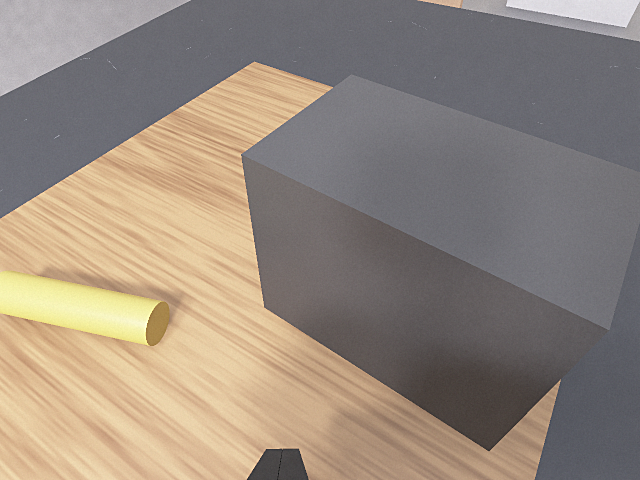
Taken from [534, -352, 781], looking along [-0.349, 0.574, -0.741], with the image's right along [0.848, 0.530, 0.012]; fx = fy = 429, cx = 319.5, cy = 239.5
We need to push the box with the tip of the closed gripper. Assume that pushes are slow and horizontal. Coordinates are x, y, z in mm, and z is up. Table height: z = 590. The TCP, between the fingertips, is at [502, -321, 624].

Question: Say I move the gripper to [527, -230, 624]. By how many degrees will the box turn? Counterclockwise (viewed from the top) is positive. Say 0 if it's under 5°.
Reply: 26

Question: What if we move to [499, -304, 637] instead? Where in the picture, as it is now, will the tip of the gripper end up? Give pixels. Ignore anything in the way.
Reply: [301, 394]
